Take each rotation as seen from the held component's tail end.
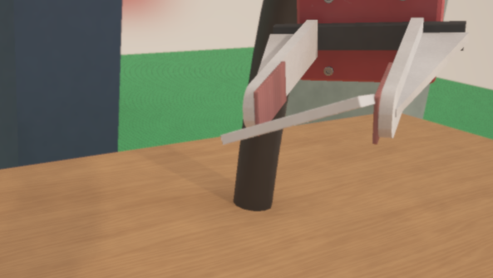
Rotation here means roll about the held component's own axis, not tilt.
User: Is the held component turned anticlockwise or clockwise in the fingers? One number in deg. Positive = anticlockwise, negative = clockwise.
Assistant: -19
